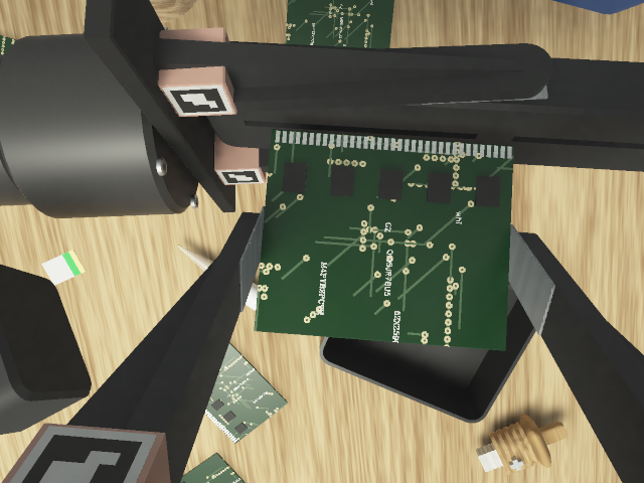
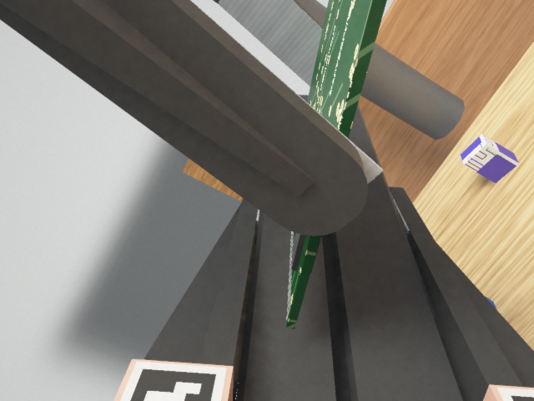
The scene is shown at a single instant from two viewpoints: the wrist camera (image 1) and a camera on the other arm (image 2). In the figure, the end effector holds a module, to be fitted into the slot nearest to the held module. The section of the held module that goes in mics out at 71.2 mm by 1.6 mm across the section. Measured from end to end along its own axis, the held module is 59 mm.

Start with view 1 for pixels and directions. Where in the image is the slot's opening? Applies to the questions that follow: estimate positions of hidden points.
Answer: (359, 129)
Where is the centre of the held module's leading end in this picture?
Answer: (391, 137)
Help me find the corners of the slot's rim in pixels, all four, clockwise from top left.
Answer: (243, 120), (477, 134), (474, 139), (245, 125)
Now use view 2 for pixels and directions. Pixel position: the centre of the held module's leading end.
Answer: (295, 219)
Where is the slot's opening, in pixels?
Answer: (332, 265)
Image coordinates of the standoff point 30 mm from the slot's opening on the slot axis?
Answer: (349, 153)
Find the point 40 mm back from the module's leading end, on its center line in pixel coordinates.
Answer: (331, 60)
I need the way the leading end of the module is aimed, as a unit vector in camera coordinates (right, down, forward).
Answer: [-0.15, 0.83, 0.54]
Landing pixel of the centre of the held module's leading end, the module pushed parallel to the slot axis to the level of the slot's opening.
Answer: (293, 239)
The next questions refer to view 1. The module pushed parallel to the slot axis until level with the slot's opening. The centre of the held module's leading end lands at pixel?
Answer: (392, 118)
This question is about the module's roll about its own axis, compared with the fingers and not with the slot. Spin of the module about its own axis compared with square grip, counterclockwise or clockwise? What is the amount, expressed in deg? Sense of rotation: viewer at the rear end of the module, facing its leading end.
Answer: 0°
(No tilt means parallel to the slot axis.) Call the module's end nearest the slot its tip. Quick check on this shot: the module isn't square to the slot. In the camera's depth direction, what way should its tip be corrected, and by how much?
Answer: Away from the camera, 7°
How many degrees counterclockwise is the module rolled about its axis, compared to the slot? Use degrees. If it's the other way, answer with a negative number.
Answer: -1
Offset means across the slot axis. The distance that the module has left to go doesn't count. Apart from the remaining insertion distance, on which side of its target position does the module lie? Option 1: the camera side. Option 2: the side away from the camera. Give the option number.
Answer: 1
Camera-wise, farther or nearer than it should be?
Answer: Nearer
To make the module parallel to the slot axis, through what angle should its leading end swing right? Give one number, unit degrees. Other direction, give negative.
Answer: 0
